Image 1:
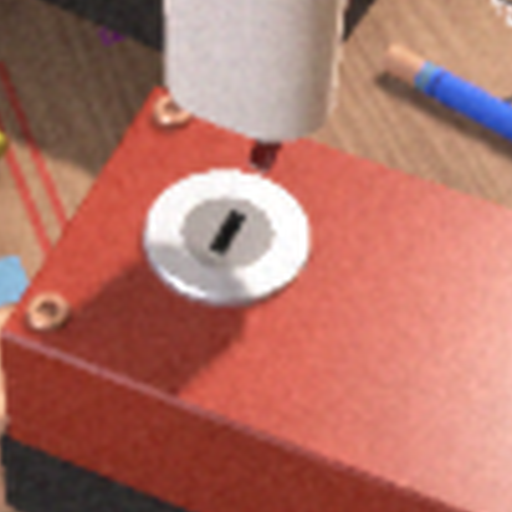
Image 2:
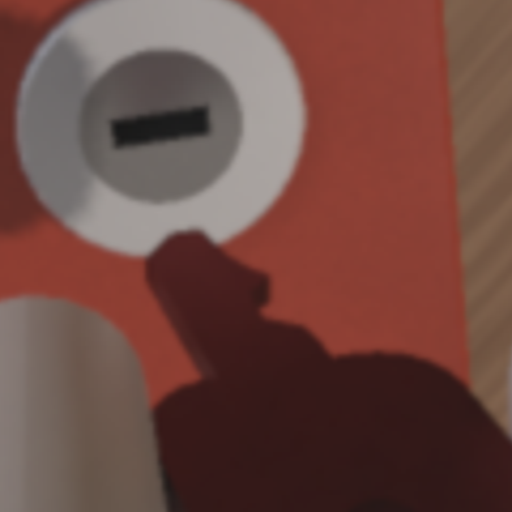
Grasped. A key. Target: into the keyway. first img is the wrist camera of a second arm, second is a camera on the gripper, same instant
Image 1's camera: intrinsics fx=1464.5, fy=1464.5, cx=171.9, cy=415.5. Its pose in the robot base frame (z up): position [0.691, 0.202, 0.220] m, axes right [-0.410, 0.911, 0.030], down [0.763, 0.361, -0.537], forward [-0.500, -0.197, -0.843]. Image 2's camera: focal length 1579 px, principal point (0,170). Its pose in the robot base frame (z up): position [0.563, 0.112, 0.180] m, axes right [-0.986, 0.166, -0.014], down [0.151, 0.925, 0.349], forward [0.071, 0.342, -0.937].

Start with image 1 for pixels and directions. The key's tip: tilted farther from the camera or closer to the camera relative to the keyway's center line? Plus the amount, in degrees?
9° closer
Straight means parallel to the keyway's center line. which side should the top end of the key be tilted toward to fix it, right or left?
left
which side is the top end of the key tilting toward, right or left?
right
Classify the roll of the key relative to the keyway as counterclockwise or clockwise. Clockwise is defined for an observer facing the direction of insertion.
clockwise
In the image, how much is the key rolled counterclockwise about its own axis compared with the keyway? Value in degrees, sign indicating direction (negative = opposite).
-5
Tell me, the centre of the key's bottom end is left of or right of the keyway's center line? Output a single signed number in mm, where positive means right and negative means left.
3.8
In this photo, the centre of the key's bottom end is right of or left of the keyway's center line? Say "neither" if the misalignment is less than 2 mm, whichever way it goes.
right
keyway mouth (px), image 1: (227,232)
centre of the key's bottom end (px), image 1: (261,167)
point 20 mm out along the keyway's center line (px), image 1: (236,137)
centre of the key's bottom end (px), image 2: (185,243)
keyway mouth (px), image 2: (160,127)
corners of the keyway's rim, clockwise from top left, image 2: (109,120), (208,104), (211,134), (113,149)
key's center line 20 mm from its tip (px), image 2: (277,384)
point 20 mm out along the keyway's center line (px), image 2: (182,215)
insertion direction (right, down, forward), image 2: [0.01, -0.35, 0.94]
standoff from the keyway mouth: 16.0 mm
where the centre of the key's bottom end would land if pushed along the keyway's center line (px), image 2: (167,170)
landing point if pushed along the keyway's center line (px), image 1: (253,241)
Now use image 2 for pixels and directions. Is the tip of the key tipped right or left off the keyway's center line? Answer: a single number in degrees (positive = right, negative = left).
-11
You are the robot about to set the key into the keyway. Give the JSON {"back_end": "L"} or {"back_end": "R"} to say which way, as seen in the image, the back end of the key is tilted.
{"back_end": "R"}
